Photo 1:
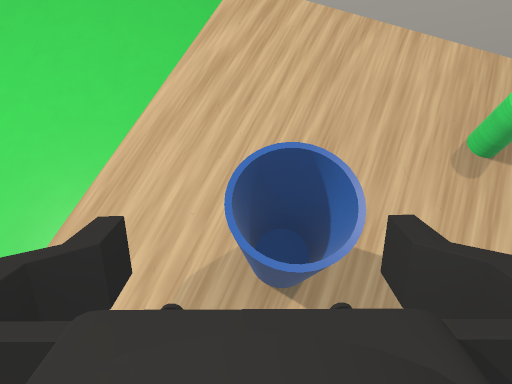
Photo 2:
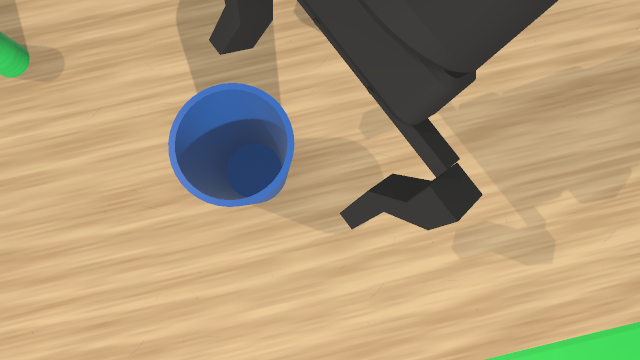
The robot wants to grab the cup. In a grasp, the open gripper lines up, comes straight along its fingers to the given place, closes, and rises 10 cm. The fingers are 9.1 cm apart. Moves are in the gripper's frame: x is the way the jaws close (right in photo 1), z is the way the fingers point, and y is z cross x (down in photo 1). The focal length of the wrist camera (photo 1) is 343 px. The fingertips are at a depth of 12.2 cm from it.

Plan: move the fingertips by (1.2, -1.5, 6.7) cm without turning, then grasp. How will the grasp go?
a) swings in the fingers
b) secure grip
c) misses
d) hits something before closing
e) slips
b

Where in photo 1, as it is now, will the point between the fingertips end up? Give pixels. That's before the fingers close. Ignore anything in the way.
(279, 158)

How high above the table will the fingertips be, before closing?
9.0 cm

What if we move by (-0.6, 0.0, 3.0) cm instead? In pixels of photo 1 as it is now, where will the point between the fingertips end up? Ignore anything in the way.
(243, 211)

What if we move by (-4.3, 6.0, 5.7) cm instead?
(180, 290)

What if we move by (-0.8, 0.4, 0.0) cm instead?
(235, 255)

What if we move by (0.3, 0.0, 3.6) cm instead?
(263, 206)
